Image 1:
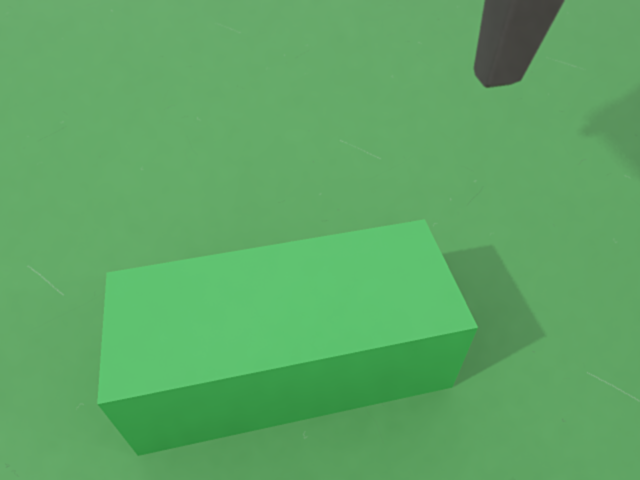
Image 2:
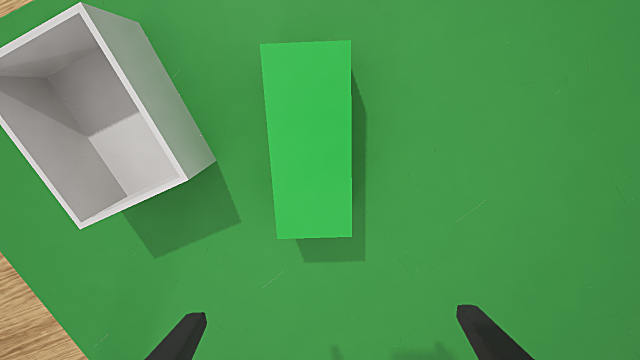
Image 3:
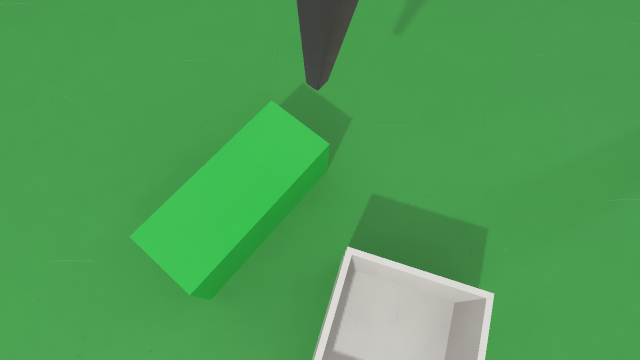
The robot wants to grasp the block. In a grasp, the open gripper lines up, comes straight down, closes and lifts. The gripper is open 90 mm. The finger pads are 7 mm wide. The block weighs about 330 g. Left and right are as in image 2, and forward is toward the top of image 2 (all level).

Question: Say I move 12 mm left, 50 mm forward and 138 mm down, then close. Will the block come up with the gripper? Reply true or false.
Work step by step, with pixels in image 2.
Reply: Open fingertips: [250, 128] and [370, 123]
Their height above the table: 21 mm
Way in: clear.
The fingers overlap it by 28 mm from their tips.
Width at the pads: 55 mm
Once gripped, the pads press on it head-on.
Weight: about 330 g
Center of mass: [311, 143], 13 mm horizontally from the middle of where it's gripped
The pads can hold that.
Answer: true
